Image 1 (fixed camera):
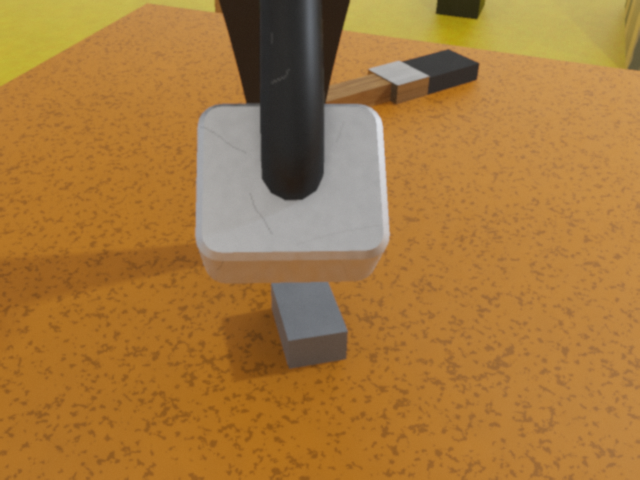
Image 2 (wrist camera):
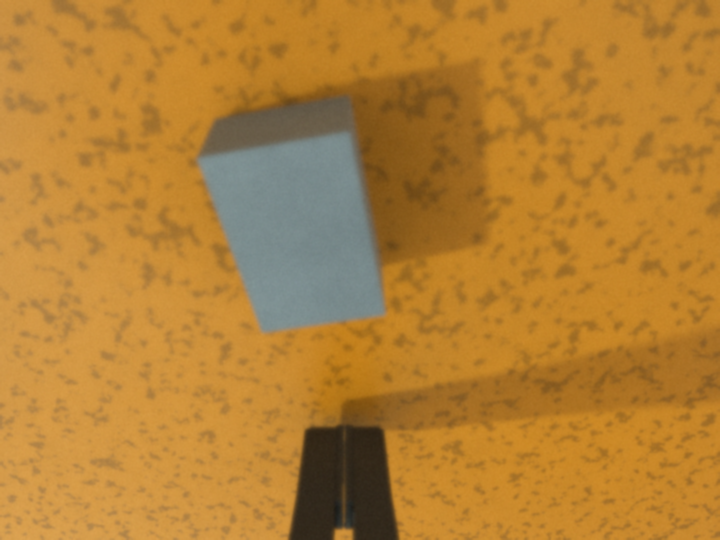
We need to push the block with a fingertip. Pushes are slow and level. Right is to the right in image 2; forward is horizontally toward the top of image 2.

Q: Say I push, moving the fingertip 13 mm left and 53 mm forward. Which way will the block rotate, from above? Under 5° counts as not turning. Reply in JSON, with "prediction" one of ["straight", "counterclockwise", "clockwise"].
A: {"prediction": "clockwise"}

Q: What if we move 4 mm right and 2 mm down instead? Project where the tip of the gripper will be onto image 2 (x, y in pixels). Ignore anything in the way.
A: [361, 431]

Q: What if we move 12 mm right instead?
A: [396, 437]

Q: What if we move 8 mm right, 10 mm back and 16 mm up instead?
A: [379, 524]
